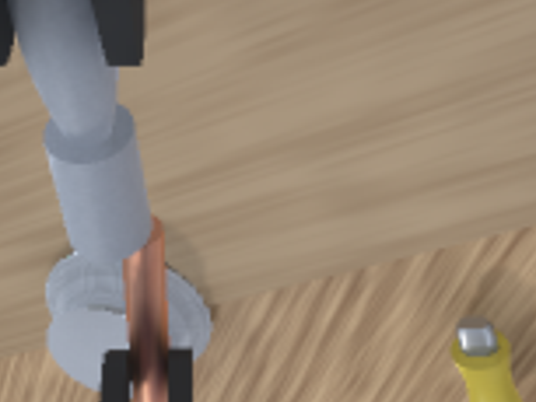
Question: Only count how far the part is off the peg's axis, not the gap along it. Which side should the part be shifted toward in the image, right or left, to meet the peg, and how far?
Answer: Right, 3.4 mm
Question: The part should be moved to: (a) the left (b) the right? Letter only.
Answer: b
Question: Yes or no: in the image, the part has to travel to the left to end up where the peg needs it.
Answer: No
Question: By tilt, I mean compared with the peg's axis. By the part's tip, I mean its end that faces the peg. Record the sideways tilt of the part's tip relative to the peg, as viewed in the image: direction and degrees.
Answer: Right, 5°
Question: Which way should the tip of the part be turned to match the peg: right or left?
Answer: Left
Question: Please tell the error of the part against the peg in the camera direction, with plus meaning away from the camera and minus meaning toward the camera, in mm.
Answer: -0.9 mm
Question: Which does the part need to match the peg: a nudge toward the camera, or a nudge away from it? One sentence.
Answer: It needs a nudge away from the camera.
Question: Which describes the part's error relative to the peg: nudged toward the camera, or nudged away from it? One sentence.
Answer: It's nudged toward the camera.
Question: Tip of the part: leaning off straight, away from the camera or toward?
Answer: Away
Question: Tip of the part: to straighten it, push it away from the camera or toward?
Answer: Toward
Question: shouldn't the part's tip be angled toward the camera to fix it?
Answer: yes
